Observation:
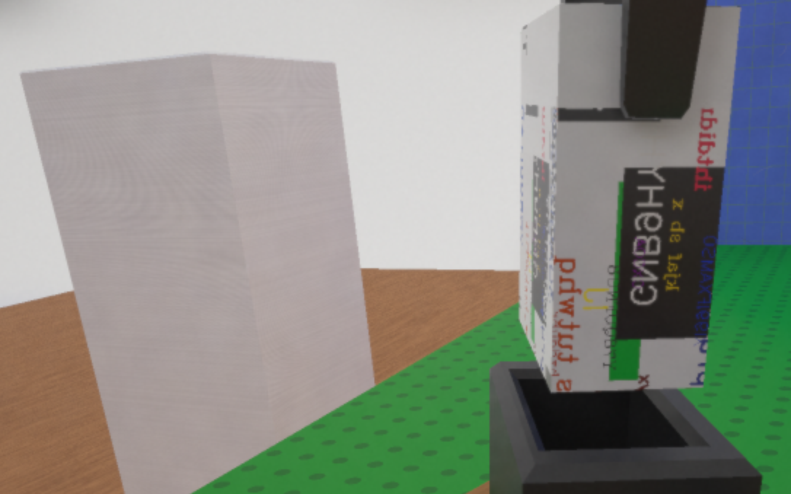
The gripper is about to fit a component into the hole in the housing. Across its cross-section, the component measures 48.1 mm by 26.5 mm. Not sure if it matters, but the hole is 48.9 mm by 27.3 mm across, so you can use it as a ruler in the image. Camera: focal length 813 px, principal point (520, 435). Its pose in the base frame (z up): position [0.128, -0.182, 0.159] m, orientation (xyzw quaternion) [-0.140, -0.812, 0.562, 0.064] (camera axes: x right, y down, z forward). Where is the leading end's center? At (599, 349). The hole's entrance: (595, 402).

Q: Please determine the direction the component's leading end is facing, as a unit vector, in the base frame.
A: [0.05, -0.05, -1.00]
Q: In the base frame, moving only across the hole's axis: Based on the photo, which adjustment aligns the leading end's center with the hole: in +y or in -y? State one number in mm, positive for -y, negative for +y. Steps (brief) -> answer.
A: Move right ≈ -0.2 mm, along [-0.92, 0.40, -0.07]
Move away from the camera ≈ 4.4 mm, along [-0.40, -0.92, -0.02]
y: -0.2 × 0.4 + 4.4 × -0.92 = -4.1 mm
So: 4.1
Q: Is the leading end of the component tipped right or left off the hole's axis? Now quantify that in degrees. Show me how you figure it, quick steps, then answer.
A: Leading end at (599, 349)
50 mm back along its center line: (612, 72)
If it were straight, that would be at (613, 72)
The difference has a component of 1.4 px left
At about 5.74 px/mm, that's 1.4 / 5.74 = 0.2 mm
Its back end leans asin(0.2 / 50) = 0° that way
So: 0 degrees
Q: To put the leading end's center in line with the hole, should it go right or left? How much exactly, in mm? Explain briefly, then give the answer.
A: Leading end at (599, 349), hole at (595, 402)
Gap along the axis ≈ 12.4 mm
Pushed straight in, it lands at (596, 409)
Its miss has a component of 0.8 px right
Scale that way ≈ 4.88 px/mm
Offset = 0.8 / 4.88 = 0.2 mm
So: 0.2 mm left
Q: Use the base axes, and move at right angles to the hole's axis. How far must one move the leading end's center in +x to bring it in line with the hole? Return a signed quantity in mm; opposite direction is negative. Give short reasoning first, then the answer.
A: Move right ≈ -0.2 mm, along [-0.92, 0.40, -0.07]
Move away from the camera ≈ 4.4 mm, along [-0.40, -0.92, -0.02]
x: -0.2 × -0.92 + 4.4 × -0.4 = -1.6 mm
So: -1.6
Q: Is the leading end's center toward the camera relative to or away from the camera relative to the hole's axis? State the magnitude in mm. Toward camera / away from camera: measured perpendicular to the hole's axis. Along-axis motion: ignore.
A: 4.4 mm toward
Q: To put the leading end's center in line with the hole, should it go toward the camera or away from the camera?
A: away
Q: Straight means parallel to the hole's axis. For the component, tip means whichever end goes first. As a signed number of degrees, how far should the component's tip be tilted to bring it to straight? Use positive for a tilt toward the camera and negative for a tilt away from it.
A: +2°
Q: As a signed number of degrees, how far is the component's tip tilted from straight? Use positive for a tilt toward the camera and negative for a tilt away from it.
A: -2°
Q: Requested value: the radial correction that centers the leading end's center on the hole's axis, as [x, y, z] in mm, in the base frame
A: [-1.6, -4.1, -0.1]
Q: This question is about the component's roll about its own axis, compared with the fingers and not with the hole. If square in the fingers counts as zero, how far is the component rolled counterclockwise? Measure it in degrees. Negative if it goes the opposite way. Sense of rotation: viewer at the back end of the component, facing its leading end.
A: 0
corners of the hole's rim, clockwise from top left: (517, 370), (631, 369), (696, 442), (547, 446)
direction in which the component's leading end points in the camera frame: [-0.01, 0.92, 0.39]
